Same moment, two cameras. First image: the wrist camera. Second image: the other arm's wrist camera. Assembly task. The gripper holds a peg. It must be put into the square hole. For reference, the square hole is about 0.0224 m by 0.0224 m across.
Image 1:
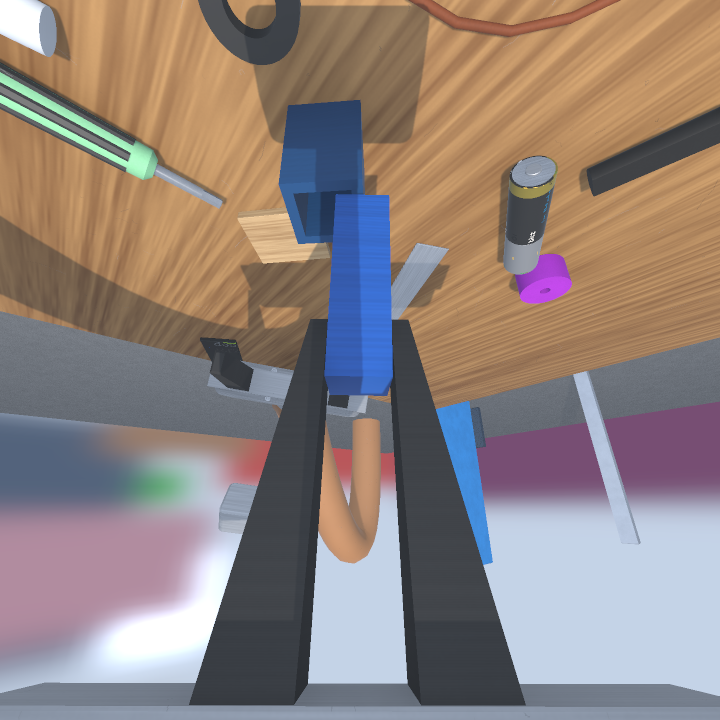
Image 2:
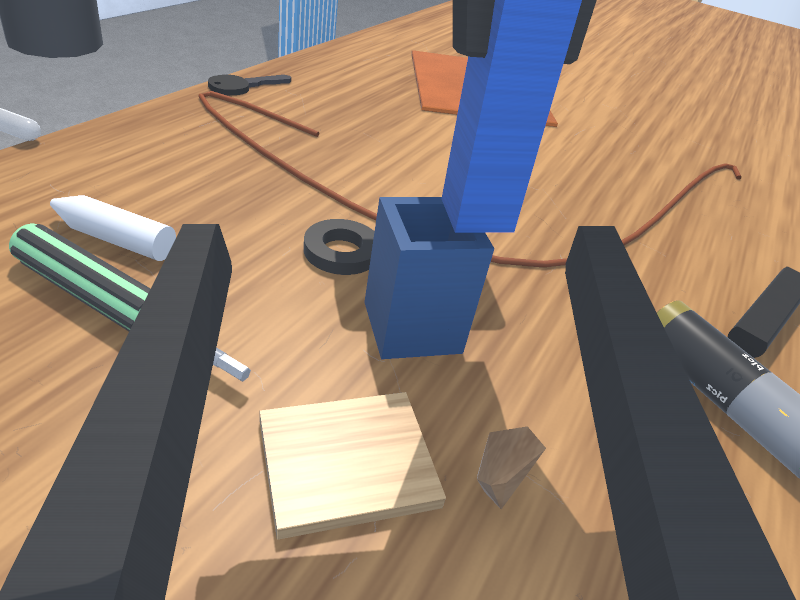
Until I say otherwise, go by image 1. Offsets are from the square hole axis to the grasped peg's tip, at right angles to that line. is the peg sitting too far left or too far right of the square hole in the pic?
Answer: too far right
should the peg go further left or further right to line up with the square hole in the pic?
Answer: further left
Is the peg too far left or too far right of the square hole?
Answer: right
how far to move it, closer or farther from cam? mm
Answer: farther, 2 mm
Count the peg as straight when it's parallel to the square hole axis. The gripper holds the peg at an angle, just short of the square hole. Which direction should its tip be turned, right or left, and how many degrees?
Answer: Left, 1.7 degrees
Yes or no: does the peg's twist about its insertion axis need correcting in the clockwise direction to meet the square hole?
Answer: No
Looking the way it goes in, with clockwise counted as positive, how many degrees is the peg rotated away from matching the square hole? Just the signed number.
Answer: +3.9
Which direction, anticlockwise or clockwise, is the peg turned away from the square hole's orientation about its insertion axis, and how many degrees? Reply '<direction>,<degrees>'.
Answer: clockwise,3.9
